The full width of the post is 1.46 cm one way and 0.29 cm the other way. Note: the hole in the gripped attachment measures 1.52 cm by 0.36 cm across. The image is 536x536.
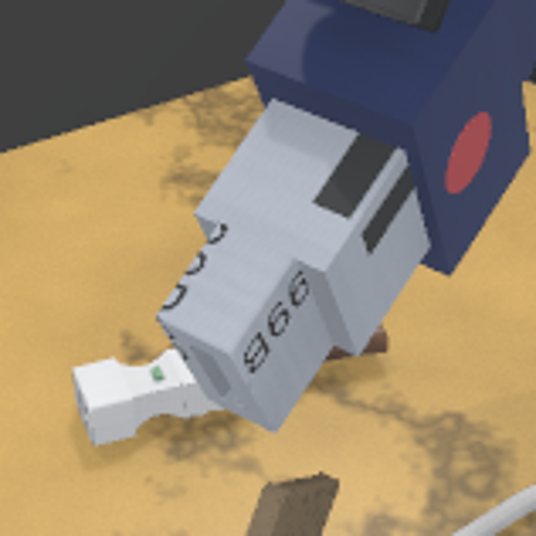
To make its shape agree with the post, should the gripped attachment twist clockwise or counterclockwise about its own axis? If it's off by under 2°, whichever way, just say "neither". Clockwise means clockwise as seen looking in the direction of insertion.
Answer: neither
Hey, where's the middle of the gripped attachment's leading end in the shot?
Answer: (217, 378)
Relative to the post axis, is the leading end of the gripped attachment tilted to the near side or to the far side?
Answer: near side
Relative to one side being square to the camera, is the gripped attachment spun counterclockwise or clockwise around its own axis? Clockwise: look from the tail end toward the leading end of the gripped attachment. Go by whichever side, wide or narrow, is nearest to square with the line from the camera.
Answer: clockwise
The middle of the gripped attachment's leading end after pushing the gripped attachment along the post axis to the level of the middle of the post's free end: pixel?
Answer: (199, 432)
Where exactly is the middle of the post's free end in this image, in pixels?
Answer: (304, 481)
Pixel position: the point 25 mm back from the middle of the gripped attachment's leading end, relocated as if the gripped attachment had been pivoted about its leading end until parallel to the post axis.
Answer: (289, 169)
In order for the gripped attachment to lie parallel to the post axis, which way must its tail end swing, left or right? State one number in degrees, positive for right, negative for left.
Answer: -13
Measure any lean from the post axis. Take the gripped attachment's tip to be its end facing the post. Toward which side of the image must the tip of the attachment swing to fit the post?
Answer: Right
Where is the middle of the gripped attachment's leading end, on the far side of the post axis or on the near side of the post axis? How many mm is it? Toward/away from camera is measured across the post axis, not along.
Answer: 5 mm to the far side
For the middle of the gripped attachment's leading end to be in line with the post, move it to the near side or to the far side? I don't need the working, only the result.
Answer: near side
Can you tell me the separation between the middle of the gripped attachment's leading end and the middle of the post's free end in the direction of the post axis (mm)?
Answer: 7
